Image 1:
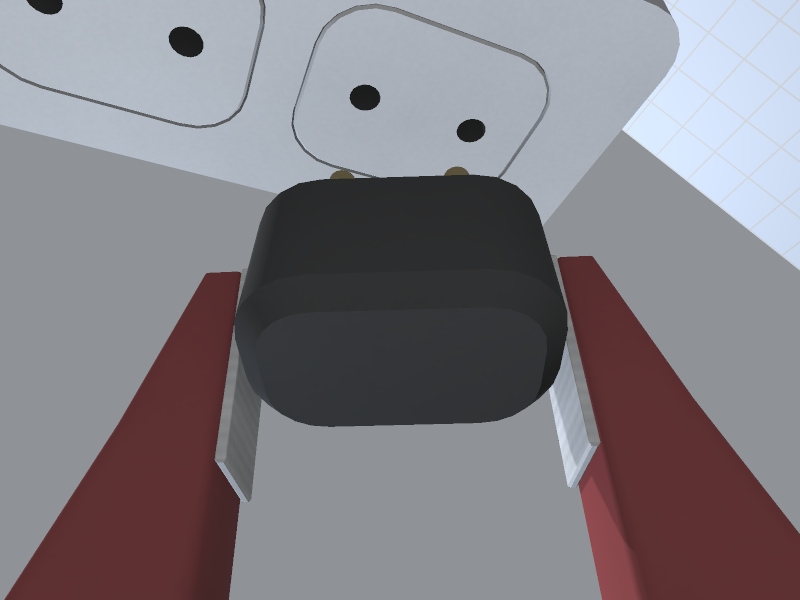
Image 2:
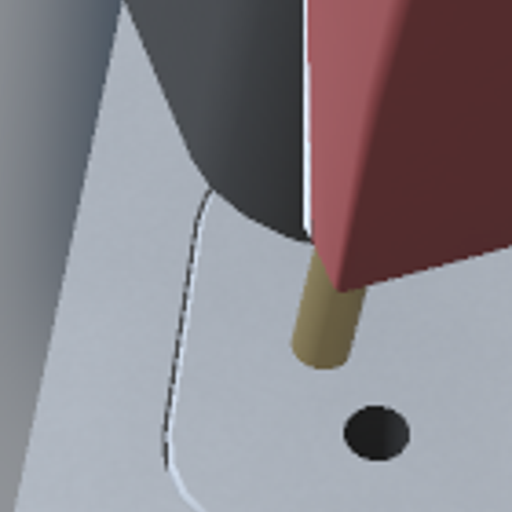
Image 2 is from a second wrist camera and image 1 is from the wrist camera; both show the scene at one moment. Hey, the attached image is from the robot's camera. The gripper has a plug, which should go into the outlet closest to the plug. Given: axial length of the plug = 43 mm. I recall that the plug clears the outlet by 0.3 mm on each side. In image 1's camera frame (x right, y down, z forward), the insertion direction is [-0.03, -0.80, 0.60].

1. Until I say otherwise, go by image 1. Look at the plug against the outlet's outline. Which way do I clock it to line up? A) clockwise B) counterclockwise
A
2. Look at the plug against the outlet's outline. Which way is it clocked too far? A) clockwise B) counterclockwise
B
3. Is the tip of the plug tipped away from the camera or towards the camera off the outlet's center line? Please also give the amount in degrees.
Away, 11°
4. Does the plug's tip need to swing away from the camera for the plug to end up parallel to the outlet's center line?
No
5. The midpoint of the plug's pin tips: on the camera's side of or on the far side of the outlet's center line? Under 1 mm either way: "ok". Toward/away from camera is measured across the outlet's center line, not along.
Far side
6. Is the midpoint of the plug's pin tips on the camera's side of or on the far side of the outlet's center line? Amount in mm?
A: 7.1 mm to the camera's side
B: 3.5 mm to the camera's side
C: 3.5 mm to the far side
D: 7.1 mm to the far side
D
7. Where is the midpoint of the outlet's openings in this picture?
(419, 114)
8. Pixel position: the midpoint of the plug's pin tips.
(399, 178)
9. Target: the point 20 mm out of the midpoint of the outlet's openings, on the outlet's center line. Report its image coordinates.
(426, 201)
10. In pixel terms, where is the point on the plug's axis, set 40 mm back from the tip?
(401, 354)
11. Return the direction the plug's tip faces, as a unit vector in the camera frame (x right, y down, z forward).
[-0.01, -0.67, 0.74]
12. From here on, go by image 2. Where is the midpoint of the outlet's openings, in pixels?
(382, 330)
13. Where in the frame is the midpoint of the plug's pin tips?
(277, 258)
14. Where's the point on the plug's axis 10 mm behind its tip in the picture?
(300, 159)
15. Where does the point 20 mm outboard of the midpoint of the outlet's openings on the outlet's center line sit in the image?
(388, 149)
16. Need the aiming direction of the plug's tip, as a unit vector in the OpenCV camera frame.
[-0.18, 0.82, 0.54]
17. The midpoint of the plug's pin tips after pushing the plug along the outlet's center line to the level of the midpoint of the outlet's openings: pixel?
(278, 318)
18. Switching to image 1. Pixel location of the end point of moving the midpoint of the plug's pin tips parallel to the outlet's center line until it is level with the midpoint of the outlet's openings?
(398, 150)
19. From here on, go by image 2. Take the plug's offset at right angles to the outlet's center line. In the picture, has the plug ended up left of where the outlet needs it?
Yes
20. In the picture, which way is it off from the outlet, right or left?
left
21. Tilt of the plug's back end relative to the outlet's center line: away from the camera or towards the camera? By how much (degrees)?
Away, 5°
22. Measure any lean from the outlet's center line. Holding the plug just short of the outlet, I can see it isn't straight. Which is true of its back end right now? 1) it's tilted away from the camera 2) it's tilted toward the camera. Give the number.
1
